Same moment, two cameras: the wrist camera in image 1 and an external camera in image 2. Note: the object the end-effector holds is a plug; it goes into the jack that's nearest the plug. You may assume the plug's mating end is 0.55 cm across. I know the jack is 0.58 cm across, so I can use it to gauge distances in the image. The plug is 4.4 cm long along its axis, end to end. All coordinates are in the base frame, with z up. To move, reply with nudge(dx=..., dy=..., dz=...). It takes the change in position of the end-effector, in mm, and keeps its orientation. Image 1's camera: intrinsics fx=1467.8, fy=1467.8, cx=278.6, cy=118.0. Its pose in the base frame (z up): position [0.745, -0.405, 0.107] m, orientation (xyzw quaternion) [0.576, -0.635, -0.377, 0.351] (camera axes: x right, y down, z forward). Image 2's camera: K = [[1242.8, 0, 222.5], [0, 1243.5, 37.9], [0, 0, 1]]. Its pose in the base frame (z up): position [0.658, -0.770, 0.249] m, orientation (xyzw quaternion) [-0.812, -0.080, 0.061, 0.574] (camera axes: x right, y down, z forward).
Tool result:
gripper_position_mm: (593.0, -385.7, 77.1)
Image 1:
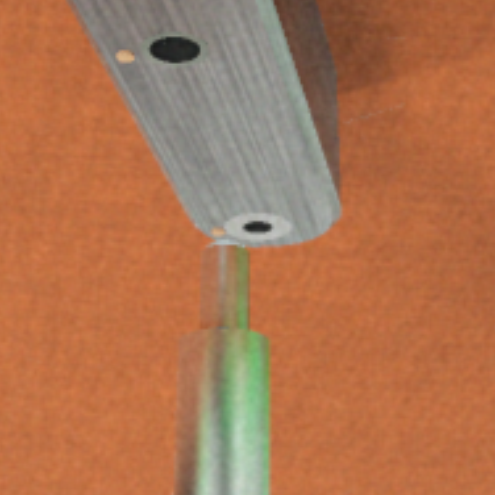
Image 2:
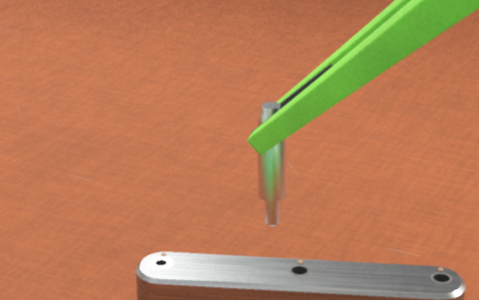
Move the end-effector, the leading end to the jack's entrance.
nudge(dx=9.1, dy=4.7, dz=-20.2)
